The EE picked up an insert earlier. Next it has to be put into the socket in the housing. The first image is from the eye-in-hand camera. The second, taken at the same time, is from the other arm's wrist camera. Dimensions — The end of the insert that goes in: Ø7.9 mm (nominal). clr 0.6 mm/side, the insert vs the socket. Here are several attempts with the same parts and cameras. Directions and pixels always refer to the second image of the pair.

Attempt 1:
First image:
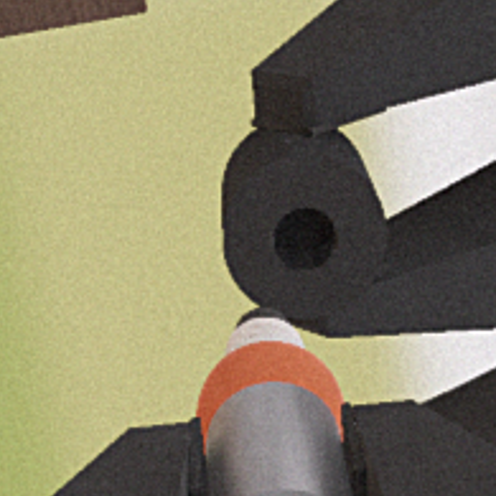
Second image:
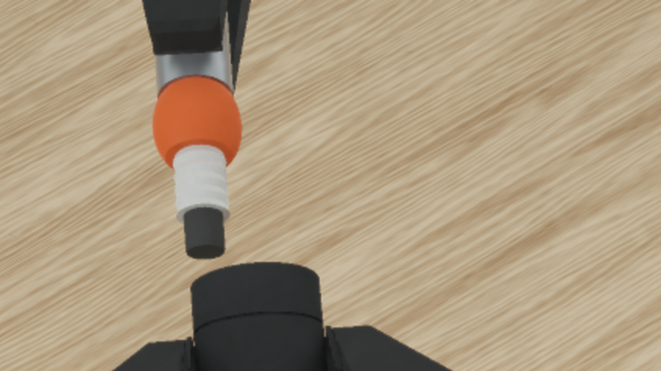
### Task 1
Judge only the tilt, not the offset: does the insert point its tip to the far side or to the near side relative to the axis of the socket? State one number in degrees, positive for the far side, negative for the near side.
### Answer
0

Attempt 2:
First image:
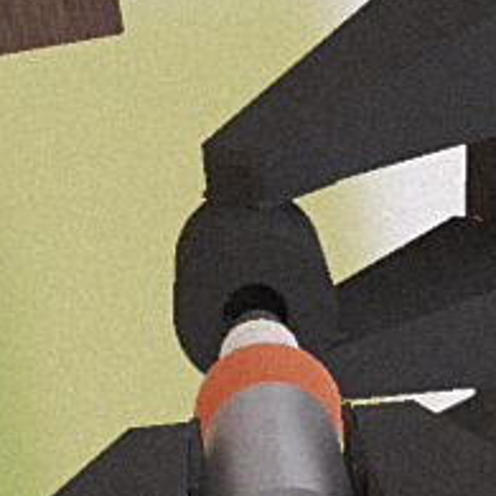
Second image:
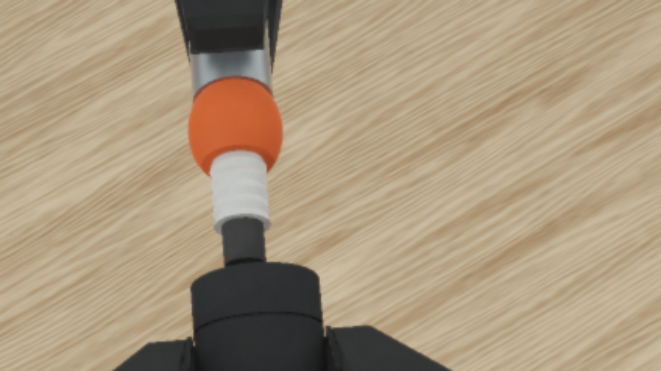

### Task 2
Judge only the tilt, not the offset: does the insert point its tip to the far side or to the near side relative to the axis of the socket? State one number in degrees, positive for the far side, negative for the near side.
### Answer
0

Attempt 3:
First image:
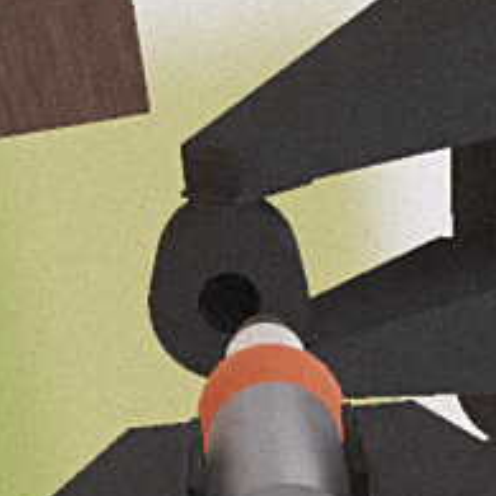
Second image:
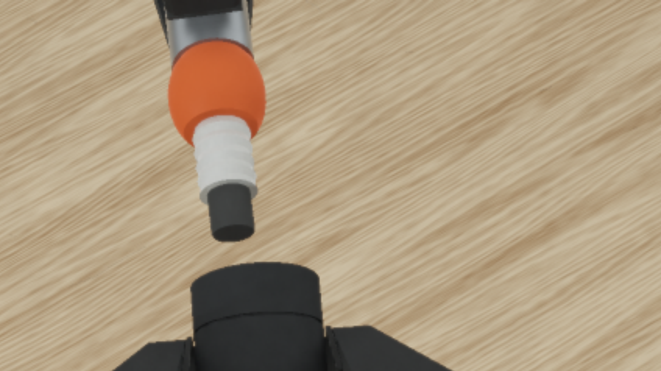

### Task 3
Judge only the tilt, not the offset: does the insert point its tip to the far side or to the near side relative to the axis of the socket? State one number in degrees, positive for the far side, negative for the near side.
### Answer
0

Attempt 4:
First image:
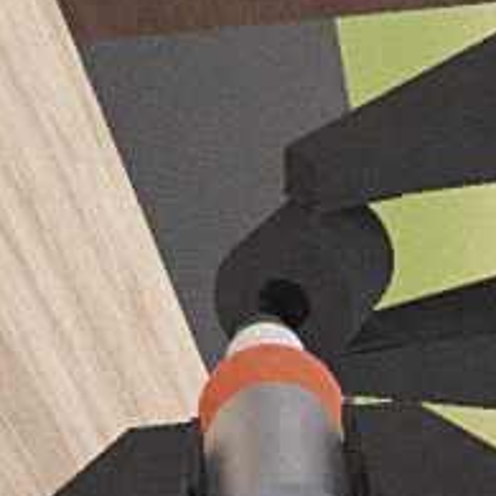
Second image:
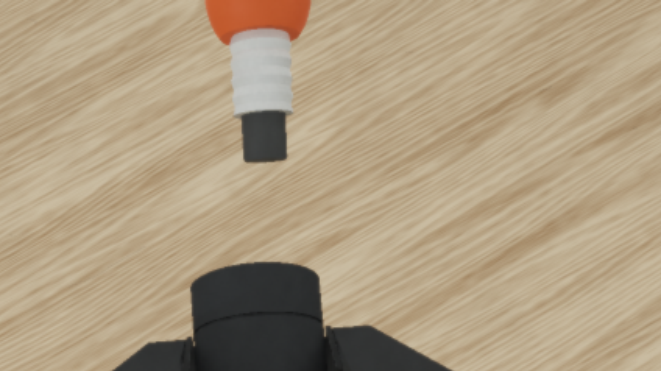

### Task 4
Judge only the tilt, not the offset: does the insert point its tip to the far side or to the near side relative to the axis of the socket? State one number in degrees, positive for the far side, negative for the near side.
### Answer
23

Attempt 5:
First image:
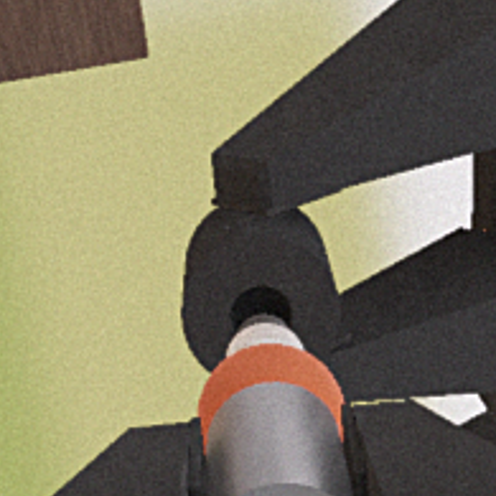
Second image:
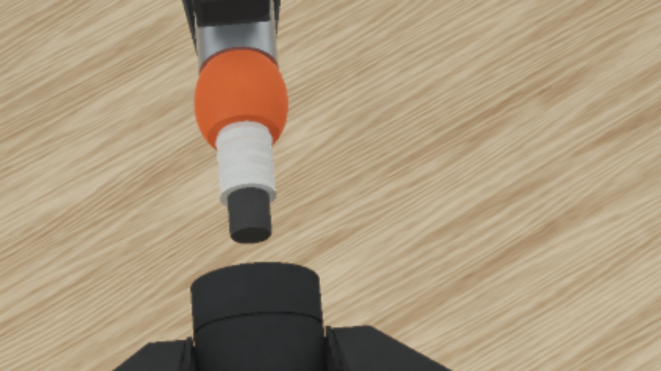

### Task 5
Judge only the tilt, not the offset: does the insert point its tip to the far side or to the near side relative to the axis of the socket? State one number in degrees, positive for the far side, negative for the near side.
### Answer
0
